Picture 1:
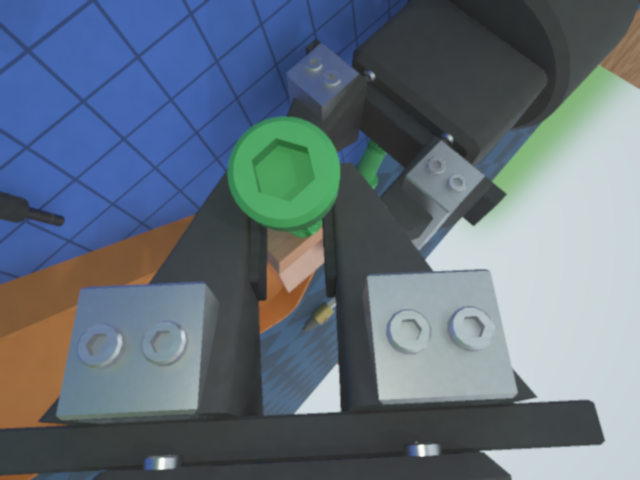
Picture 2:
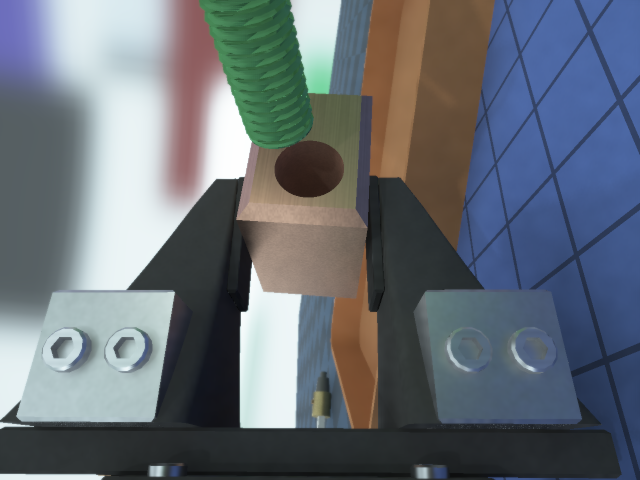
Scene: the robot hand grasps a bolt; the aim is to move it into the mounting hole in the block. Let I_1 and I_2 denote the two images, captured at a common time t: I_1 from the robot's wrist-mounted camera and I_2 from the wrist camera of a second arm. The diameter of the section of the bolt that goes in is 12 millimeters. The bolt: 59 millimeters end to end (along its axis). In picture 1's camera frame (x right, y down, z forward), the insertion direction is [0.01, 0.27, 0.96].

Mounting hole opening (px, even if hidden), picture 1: [304, 202]
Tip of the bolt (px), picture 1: [303, 218]
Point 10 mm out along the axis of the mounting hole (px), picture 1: [302, 190]
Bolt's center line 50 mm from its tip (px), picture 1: [288, 181]
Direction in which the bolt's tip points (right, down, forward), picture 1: [0.02, 0.08, 1.00]
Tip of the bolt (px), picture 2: [280, 126]
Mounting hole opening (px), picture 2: [309, 168]
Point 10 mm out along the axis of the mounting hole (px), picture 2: [306, 129]
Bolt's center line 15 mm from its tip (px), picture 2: [258, 46]
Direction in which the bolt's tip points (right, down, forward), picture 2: [0.14, 0.57, 0.81]
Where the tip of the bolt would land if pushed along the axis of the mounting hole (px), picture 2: [283, 146]
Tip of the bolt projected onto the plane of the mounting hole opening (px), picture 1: [304, 223]
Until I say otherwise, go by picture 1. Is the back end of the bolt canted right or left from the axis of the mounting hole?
Left
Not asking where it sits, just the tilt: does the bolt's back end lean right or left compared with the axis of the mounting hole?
Left
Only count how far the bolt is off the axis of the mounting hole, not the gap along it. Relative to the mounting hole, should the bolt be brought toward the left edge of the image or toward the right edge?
It should be brought toward the right edge.
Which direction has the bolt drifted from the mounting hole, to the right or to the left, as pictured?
It has drifted to the left.
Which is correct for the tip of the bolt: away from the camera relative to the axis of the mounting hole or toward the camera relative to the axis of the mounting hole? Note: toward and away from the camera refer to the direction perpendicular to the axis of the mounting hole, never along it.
Toward
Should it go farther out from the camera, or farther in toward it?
Farther out from the camera, 6.8 mm.
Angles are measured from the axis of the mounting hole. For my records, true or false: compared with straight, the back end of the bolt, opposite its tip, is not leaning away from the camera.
True
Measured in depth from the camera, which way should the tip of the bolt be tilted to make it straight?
Toward the camera
